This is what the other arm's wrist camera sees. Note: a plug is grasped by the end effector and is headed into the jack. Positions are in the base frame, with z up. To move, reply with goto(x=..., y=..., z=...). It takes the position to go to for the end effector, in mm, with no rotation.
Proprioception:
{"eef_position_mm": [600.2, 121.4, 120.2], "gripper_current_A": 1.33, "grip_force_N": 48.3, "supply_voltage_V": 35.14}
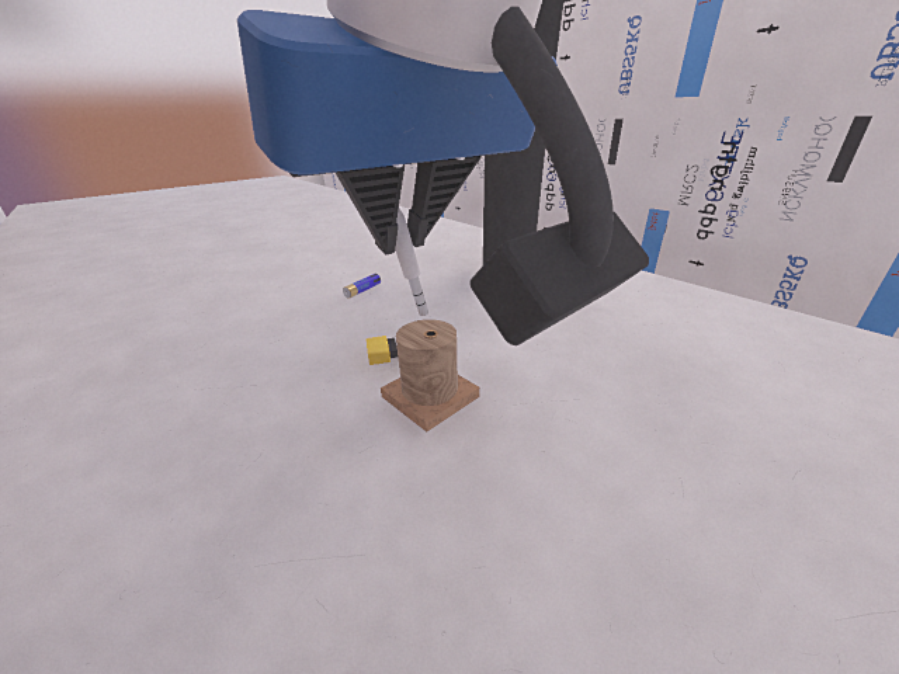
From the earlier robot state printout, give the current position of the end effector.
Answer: [600.2, 121.4, 120.2]
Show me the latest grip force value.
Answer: 48.3 N
